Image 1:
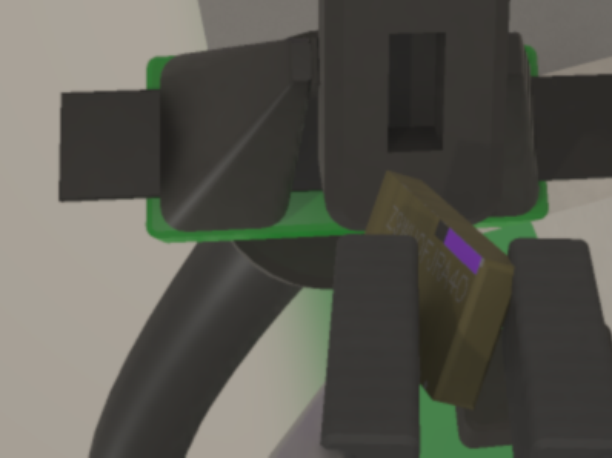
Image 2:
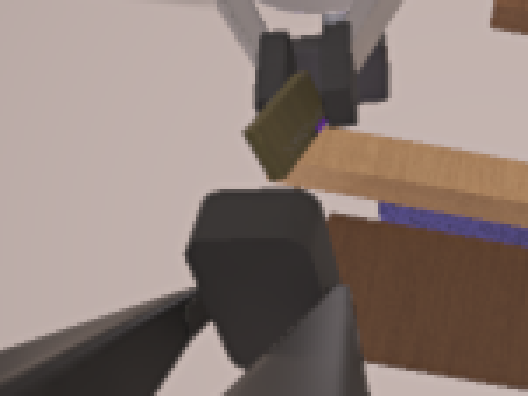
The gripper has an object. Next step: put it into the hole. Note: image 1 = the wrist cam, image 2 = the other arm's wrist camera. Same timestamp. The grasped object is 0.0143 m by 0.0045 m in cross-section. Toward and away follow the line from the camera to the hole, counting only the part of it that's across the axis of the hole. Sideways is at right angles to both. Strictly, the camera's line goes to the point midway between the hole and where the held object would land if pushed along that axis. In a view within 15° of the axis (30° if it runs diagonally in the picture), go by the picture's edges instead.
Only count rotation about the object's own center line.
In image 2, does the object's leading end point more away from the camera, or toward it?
toward
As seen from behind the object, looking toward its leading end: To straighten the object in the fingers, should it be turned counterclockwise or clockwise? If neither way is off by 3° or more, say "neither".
counterclockwise
